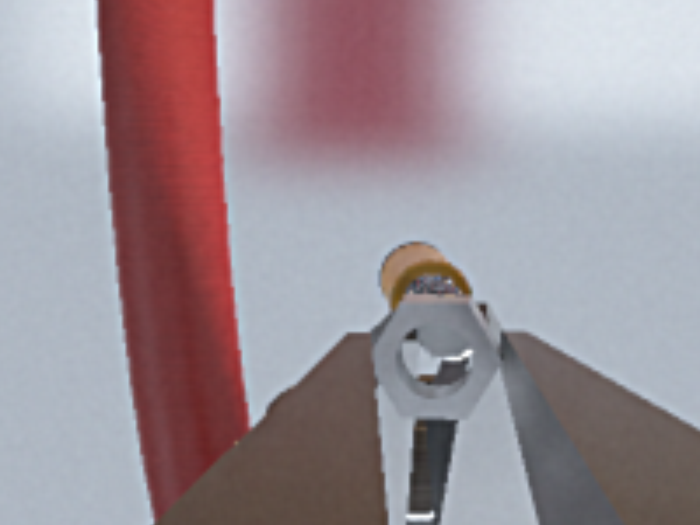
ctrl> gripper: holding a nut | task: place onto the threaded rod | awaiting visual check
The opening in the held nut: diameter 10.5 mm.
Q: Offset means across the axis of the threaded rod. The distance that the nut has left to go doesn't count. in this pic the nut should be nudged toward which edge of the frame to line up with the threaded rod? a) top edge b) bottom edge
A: a
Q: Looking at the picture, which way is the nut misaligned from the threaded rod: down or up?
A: Down
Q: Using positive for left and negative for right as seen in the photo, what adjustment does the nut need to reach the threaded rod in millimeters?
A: -1.6 mm
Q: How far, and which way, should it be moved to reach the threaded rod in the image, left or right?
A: 1.6 mm right
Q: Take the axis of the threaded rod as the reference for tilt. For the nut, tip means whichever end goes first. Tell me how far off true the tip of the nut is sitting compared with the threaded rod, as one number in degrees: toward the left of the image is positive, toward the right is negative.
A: -9°
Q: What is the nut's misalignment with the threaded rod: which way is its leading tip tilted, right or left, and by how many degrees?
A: Right, 9 degrees
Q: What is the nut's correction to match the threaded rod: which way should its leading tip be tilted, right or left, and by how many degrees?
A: Left, 9 degrees
